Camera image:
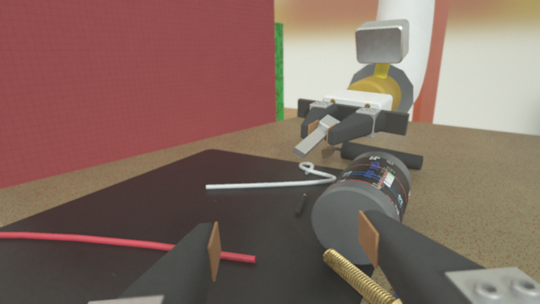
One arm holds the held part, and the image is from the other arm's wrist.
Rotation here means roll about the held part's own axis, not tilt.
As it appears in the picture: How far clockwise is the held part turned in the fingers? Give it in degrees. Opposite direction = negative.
23
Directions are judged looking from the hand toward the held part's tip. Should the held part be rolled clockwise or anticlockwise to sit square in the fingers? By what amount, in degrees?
clockwise, 23°
